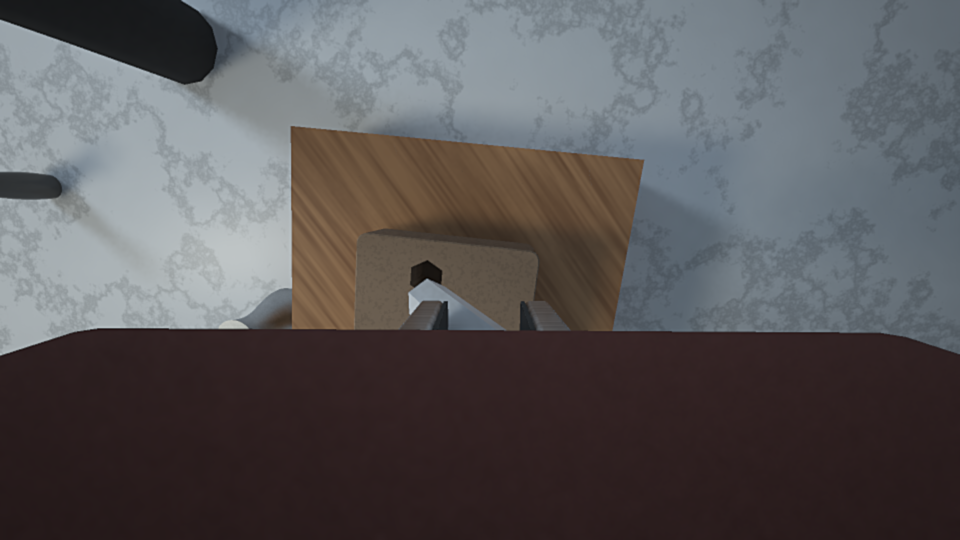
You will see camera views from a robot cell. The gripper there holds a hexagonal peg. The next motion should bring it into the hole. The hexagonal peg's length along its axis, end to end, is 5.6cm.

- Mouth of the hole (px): [426, 277]
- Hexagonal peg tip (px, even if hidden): [426, 299]
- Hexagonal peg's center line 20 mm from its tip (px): [447, 317]
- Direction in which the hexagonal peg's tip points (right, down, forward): [-0.49, -0.25, 0.83]
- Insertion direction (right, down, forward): [0.06, -0.19, 0.98]
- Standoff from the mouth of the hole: 40.2 mm
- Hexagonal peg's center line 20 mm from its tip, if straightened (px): [414, 315]
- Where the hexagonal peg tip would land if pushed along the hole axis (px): [443, 277]
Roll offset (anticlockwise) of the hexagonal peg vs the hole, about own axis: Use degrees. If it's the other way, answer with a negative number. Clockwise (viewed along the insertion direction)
5.7
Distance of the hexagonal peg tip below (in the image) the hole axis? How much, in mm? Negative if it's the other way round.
-0.2
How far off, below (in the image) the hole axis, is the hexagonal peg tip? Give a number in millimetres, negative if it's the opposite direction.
-0.2
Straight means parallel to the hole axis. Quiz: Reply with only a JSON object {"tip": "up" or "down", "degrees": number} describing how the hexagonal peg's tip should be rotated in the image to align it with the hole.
{"tip": "down", "degrees": 4.6}
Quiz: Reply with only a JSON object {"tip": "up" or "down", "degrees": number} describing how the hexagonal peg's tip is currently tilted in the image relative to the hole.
{"tip": "up", "degrees": 4.6}
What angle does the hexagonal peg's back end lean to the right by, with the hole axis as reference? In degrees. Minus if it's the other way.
33.2
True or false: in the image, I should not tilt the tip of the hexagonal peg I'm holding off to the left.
True
